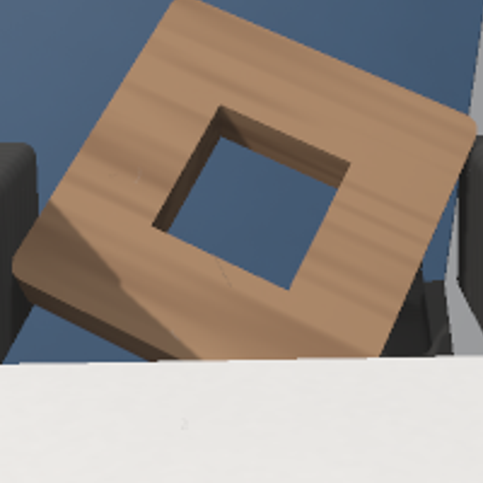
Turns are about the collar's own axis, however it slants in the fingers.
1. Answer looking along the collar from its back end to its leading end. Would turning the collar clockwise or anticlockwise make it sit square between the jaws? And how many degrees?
27° anticlockwise
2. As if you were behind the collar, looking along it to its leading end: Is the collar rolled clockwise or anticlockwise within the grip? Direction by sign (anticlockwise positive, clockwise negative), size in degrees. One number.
-27
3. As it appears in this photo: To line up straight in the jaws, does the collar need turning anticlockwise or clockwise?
anticlockwise
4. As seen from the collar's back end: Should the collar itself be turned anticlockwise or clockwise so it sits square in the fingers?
anticlockwise
